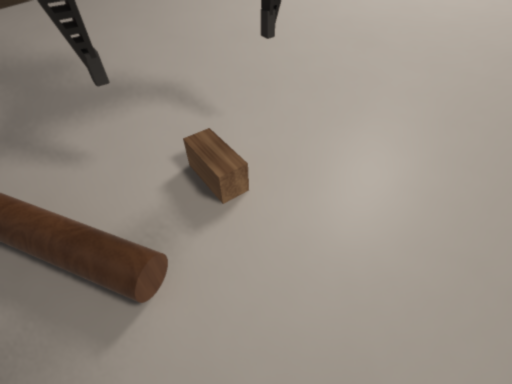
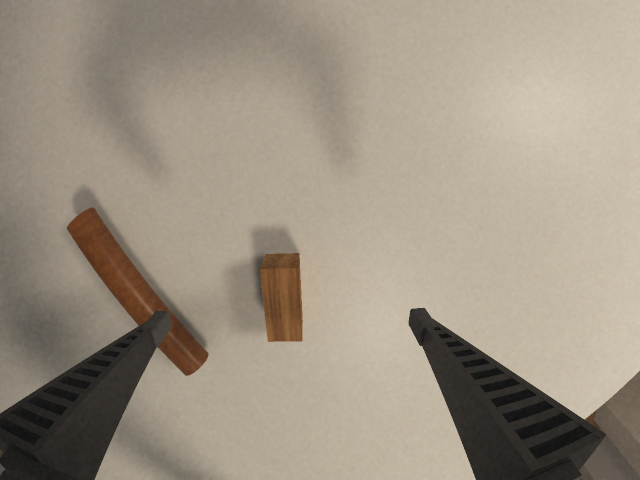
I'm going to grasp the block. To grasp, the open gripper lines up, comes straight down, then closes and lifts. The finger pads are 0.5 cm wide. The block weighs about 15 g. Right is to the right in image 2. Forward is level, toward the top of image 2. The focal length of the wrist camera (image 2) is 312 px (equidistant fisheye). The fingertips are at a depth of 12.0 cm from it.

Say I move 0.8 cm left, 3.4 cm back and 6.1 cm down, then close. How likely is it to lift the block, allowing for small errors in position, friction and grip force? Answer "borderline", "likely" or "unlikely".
likely

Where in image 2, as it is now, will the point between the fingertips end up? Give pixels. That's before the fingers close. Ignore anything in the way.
[281, 316]

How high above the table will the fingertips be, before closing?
1.5 cm
